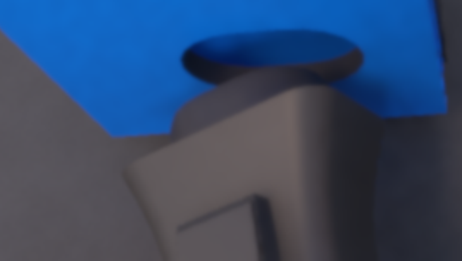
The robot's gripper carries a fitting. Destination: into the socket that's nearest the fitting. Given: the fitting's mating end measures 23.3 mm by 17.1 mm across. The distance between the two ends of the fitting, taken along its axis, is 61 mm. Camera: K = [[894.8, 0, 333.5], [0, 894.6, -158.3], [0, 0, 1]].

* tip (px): (250, 104)
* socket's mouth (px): (272, 61)
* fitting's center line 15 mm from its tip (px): (266, 213)
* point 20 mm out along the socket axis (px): (267, 212)
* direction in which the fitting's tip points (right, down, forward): [-0.20, -0.74, 0.64]
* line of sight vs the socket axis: 66°
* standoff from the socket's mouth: 0.5 cm
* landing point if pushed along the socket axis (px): (251, 72)

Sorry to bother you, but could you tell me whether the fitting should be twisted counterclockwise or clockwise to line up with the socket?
Clockwise

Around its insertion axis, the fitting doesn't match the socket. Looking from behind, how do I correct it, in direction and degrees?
Clockwise by 20°

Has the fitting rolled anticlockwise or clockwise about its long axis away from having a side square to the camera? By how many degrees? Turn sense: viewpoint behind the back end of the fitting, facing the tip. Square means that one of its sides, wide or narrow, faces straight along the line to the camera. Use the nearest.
30° anticlockwise

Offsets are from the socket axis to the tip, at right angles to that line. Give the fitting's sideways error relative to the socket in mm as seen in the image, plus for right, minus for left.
-3 mm

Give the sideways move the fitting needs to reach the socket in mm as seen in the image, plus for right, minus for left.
+3 mm

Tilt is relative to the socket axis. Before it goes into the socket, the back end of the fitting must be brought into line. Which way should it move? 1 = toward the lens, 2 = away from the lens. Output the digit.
2

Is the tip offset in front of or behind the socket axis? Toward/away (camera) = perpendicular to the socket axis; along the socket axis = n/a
behind

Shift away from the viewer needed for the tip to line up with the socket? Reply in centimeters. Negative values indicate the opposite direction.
-0.4

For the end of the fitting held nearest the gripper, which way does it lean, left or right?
right

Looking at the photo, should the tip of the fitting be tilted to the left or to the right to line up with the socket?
To the right.
